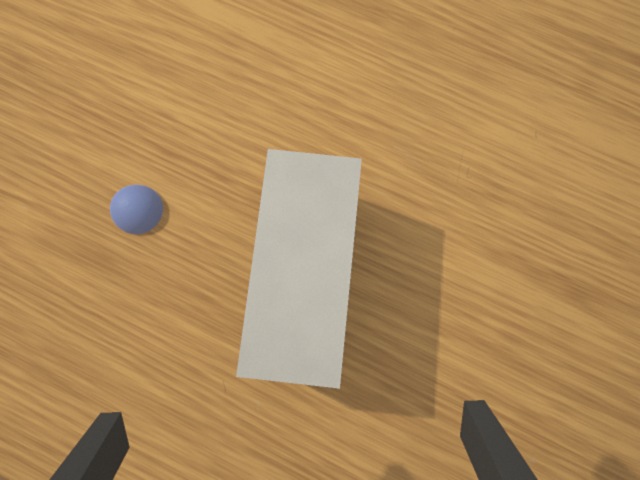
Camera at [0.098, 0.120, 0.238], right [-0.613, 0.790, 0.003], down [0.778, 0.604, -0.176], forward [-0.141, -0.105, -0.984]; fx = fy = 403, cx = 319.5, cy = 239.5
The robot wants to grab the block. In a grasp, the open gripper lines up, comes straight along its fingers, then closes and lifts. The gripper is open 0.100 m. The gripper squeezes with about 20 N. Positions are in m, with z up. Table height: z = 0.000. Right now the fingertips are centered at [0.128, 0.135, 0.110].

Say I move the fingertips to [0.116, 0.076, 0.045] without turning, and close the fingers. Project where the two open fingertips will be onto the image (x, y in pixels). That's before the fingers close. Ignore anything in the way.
[116, 289] and [327, 282]

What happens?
A finger hits the block on the way in.

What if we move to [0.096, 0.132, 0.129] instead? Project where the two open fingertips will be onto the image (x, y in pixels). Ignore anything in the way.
[168, 339] and [547, 327]

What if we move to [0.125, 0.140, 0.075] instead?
[185, 404] and [446, 396]

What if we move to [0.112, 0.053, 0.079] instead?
[38, 240] and [289, 233]

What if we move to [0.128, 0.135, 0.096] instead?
[146, 417] and [446, 407]

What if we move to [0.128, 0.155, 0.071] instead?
[213, 435] and [470, 427]

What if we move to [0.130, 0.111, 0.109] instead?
[67, 381] and [394, 371]

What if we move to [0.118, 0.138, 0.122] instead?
[139, 416] and [509, 404]

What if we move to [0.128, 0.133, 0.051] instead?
[186, 386] and [412, 379]
